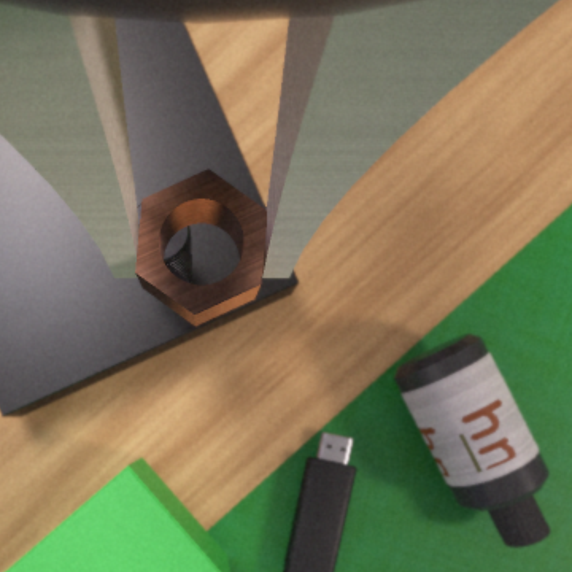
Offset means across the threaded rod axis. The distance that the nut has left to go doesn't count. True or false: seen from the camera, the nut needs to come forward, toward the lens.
False
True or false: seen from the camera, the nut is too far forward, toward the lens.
True
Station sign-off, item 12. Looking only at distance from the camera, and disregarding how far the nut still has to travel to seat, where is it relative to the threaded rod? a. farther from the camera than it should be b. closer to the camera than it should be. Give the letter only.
b
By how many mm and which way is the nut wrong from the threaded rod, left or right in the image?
7 mm right
